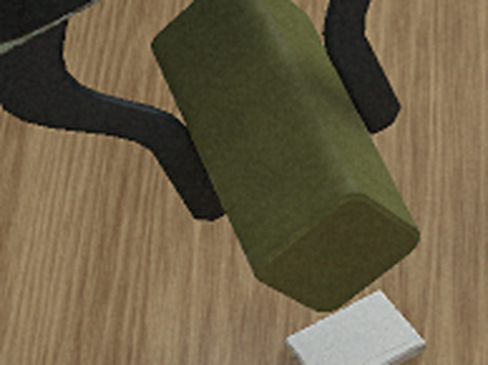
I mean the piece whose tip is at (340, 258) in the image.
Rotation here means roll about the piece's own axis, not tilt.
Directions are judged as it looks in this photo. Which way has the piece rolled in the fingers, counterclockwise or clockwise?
counterclockwise
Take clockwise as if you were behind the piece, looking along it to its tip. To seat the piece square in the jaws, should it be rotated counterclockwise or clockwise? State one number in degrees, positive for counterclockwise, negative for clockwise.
17
